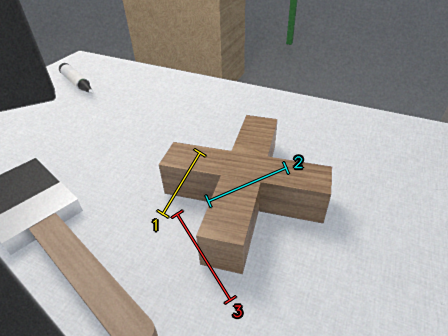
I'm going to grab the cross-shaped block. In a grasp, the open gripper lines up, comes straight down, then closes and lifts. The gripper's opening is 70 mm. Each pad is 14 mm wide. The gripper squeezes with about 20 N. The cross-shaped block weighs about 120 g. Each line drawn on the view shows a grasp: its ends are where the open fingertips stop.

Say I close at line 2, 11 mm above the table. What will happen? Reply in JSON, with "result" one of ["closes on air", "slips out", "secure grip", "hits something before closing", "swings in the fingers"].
{"result": "secure grip"}
